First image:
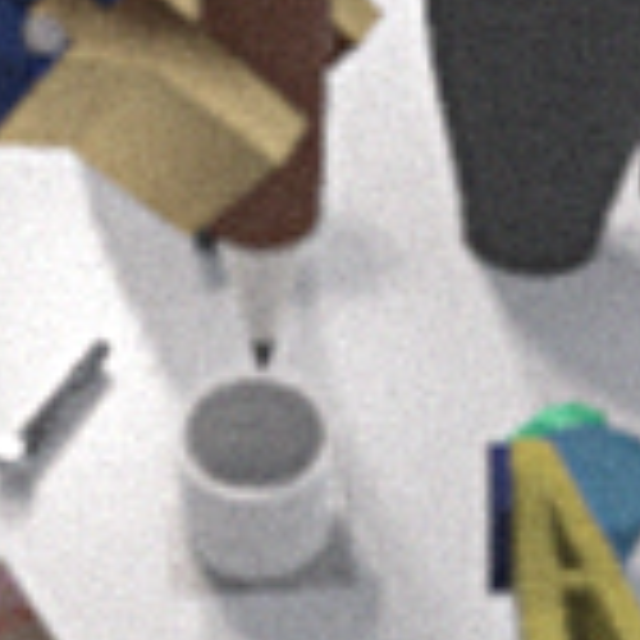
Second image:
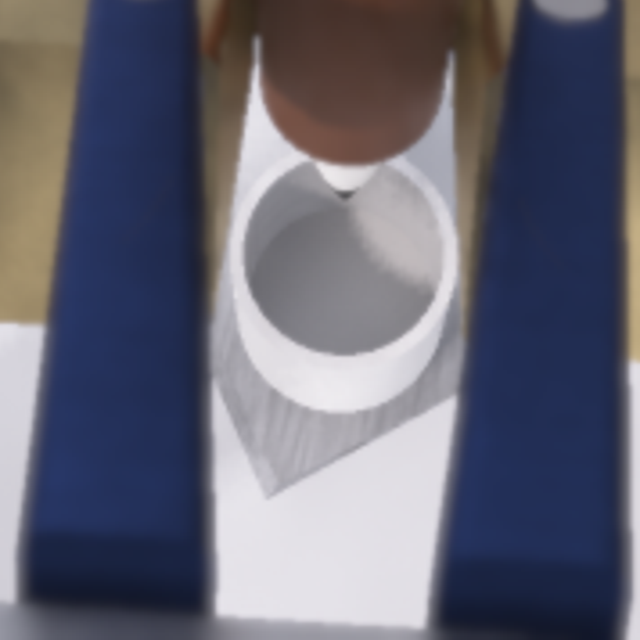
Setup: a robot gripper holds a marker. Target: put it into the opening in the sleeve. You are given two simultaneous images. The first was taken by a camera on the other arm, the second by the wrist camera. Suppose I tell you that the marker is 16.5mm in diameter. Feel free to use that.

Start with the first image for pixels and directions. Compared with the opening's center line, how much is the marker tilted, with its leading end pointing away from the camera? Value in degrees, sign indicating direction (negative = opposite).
0
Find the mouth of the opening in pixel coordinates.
[254, 432]
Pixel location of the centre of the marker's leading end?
[262, 366]
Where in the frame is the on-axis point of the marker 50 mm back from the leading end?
[263, 112]
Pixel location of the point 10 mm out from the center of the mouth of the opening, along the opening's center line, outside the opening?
[253, 393]
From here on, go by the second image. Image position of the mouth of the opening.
[343, 251]
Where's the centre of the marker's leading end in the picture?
[345, 192]
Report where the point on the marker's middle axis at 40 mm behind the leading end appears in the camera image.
[354, 45]
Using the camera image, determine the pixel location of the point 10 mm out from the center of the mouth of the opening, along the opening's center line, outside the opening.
[345, 225]
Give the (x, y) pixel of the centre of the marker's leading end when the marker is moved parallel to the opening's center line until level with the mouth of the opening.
[342, 238]
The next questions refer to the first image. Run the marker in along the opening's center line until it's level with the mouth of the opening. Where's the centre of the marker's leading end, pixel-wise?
[263, 434]
